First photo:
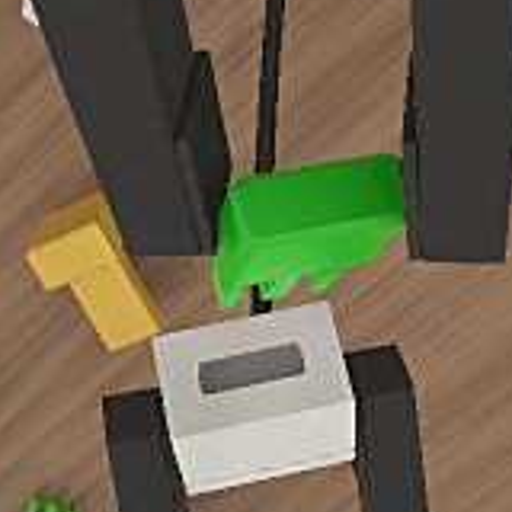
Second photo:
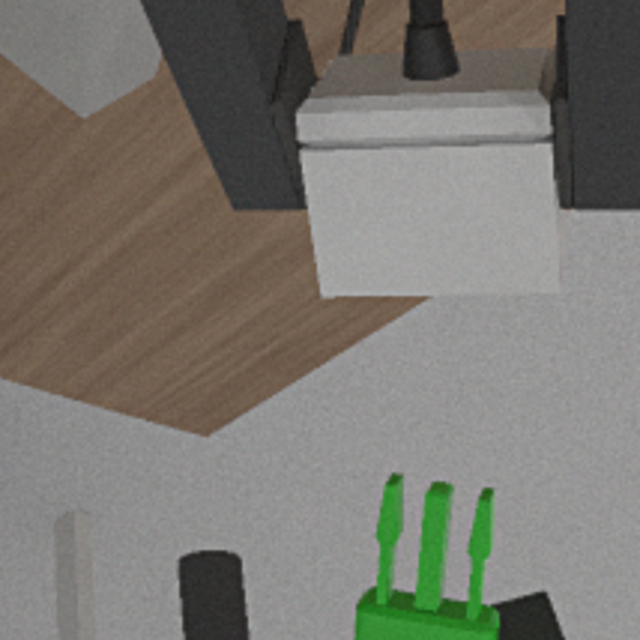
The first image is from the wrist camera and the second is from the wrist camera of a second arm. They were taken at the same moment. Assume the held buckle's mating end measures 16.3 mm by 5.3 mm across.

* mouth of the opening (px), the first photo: [250, 368]
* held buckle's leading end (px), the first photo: [268, 280]
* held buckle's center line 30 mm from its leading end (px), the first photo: [311, 217]
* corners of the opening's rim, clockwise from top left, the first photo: [195, 363], [298, 341], [306, 373], [202, 396]
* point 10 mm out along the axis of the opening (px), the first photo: [246, 339]
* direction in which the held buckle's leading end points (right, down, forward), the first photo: [-0.33, 0.23, 0.92]
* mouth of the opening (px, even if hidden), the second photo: [448, 259]
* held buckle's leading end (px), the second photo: [440, 486]
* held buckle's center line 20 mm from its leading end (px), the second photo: [427, 615]
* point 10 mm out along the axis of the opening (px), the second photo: [455, 327]
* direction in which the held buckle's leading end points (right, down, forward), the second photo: [0.13, -0.98, -0.14]
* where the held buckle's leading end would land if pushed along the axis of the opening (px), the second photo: [413, 276]
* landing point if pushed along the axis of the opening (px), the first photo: [280, 386]

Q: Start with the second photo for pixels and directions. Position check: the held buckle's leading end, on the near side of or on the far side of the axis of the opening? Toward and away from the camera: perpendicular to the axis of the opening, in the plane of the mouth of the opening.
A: near side

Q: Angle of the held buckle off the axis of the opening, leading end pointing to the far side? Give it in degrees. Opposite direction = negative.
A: 17

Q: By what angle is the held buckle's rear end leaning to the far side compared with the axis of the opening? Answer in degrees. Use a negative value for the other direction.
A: -17

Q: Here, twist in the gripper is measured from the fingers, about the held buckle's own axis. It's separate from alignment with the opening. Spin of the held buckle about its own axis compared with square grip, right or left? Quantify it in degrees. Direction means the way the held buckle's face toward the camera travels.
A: left, 17°

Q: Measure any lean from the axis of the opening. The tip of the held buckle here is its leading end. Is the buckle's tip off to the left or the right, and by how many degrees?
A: The right, 12°

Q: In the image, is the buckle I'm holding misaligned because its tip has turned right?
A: Yes

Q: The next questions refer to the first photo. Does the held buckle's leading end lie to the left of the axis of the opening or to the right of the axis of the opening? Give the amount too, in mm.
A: right, 4 mm

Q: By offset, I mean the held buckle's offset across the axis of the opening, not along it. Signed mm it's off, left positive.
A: -4 mm

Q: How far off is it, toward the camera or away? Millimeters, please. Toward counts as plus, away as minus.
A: +4 mm

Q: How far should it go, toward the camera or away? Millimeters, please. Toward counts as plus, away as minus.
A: -4 mm
